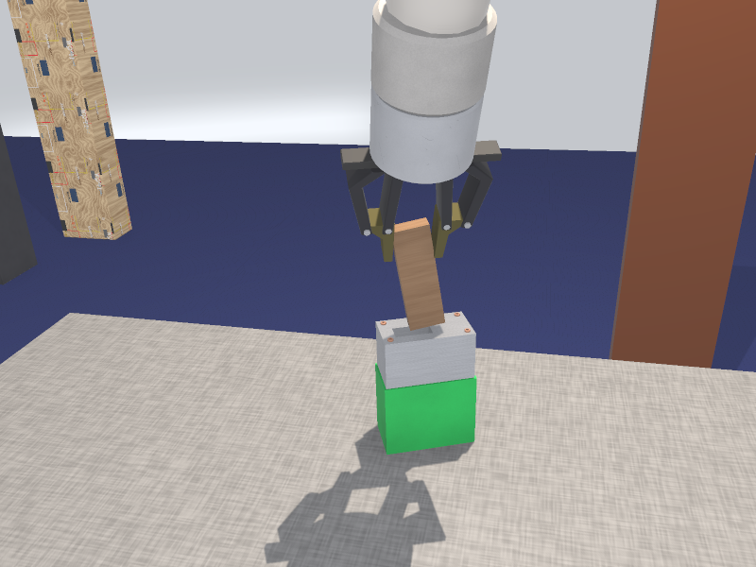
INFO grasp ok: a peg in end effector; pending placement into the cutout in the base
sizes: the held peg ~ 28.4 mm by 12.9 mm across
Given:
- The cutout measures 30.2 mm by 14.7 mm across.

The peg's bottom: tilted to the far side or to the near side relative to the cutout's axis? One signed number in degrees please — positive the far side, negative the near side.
5

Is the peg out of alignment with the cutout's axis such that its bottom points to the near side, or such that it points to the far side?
Far side

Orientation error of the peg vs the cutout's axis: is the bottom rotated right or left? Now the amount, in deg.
8° right

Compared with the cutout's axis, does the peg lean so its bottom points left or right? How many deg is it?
8° right

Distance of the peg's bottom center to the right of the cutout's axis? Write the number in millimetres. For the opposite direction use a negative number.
11.1

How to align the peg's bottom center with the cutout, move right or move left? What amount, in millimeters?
11.1 mm left

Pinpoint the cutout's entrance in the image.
x=412, y=330

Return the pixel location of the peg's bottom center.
x=426, y=322

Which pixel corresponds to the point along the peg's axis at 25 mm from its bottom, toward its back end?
x=421, y=296

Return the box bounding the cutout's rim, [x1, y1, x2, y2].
[391, 324, 433, 337]

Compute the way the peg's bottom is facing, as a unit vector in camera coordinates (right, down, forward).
[0.18, 0.85, 0.49]

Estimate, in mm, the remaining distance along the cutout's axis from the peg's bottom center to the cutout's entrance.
6.1 mm

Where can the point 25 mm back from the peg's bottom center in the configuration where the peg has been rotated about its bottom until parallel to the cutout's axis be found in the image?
x=426, y=294

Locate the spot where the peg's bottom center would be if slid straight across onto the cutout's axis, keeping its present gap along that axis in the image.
x=412, y=323

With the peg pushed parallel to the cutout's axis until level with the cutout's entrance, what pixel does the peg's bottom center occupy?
x=426, y=329

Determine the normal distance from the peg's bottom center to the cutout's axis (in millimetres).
11.4
